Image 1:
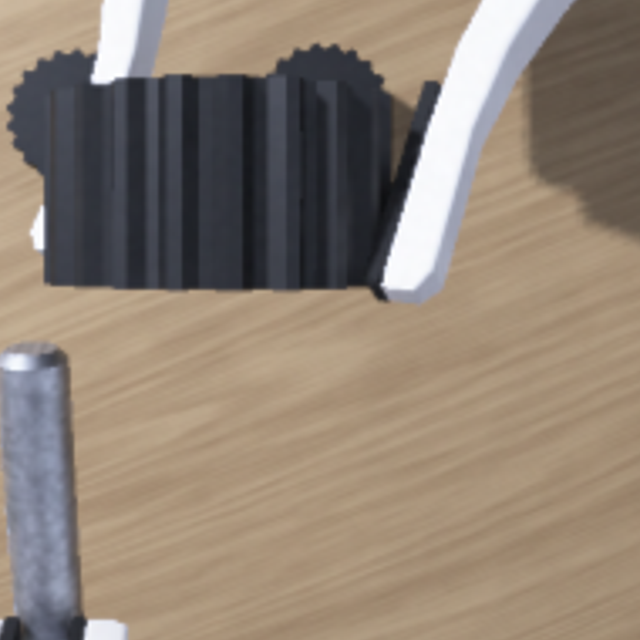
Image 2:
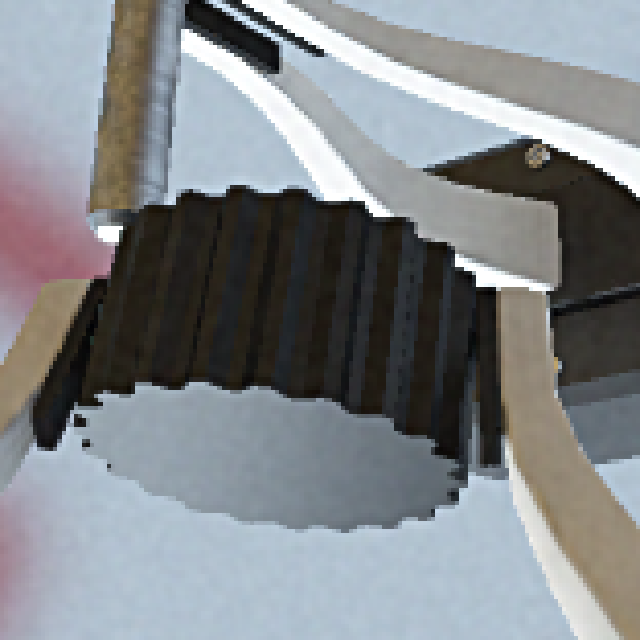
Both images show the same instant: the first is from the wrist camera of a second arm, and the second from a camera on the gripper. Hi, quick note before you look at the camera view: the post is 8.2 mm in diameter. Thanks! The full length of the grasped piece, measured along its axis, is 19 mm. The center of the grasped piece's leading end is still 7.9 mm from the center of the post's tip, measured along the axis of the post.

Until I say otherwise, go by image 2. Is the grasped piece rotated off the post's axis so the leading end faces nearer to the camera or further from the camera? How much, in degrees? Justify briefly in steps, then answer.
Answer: If it were straight, the grasped piece would be seen about 71° from end-on
It's seen about 62° from end-on
Its back end leans 71 - 62 = 9° nearer to the camera, so its leading end points further from the camera
So: 9° further

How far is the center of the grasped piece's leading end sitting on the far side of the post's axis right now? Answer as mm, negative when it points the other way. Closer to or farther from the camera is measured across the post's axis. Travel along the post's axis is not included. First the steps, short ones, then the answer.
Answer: Image 2: leading end at x=296, y=285, post at x=124, y=235
Image 1: leading end at x=218, y=283, post at x=31, y=348
Let g be the gap along the axis, d the offset away from image 2's camera, and s the offset to the right in image 2
s ≈ 17.6 mm
In image 2 it looks 3.1 mm out along the axis: 0.94 g + 0.35 d - 0.02 s = 3.1
In image 1 it looks 19.5 mm across the axis (right is positive): -0.81 d + 0.59 s = 19.5
Solving: g = 7.9 mm, d = -11.3 mm
So: -11.3

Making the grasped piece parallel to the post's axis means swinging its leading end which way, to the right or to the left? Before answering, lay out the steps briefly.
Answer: Leading end at x=296, y=285
10 mm back along its center line: x=281, y=377
If it were straight, that would be at x=293, y=384
The difference has a component of 12.8 px to the left
At about 10.77 px/mm, that's 12.8 / 10.77 = 1.2 mm
Its back end leans asin(1.2 / 10) = 7° that way, so its leading end points to the right
So: left

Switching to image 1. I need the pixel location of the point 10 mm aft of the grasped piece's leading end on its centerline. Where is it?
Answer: x=219, y=185

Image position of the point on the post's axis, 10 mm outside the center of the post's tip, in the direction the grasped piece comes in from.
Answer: x=26, y=258

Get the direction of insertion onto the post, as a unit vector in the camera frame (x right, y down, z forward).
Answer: [0.02, 0.96, 0.27]

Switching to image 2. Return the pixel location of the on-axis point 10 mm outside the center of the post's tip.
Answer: x=115, y=324

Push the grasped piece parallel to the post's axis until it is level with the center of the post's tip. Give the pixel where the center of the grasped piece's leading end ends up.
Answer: x=299, y=209

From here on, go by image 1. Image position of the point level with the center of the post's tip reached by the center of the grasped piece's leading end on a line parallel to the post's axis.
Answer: x=219, y=357
